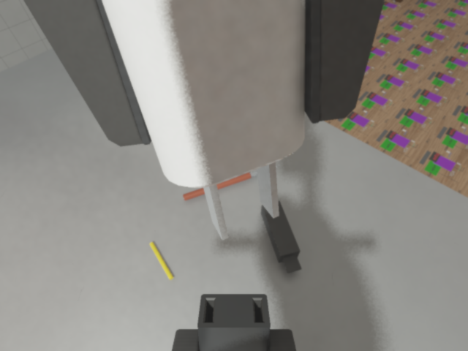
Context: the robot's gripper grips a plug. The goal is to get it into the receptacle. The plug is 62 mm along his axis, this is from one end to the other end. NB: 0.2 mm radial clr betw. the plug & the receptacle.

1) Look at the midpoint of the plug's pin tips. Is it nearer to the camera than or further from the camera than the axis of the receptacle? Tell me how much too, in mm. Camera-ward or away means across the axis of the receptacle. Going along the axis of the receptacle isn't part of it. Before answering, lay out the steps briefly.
Tip at (245, 220), receptacle at (233, 309)
Gap along the axis ≈ 25.6 mm
Pushed straight in, it lands at (243, 298)
Its miss has a component of 11.6 px further from the camera
Scale that way ≈ 3.14 px/mm
Offset = 11.6 / 3.14 = 3.7 mm
So: 3.7 mm further
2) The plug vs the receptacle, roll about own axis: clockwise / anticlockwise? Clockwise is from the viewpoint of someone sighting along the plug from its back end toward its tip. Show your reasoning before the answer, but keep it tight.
Across its tip, its midline runs from (217, 232) to (272, 208)
Matched to the receptacle, that would run from (215, 223) to (276, 216)
So it's rolled about 23° anticlockwise
So: anticlockwise
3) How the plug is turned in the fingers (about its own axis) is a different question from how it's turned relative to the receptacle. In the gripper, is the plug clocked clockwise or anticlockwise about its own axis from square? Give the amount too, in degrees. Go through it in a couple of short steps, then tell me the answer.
Across its tip, its midline runs from (217, 232) to (272, 208)
Square in the fingers, that would run from (215, 223) to (276, 216)
So it's rolled about 23° anticlockwise
So: 23° anticlockwise
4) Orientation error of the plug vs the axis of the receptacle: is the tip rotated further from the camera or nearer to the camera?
further
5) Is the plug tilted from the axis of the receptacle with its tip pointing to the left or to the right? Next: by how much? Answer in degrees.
8° right
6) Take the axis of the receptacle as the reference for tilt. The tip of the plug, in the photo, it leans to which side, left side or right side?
right
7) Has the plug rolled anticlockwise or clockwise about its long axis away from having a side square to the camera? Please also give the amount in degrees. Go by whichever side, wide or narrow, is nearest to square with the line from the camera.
19° anticlockwise
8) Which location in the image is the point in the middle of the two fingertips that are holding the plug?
(229, 125)
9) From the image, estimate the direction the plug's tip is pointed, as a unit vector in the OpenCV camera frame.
[0.14, 0.79, 0.60]
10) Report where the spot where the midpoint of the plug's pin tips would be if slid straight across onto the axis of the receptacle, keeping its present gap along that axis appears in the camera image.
(233, 229)
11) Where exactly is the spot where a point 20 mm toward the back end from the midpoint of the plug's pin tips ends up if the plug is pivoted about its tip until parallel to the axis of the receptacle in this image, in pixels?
(247, 138)
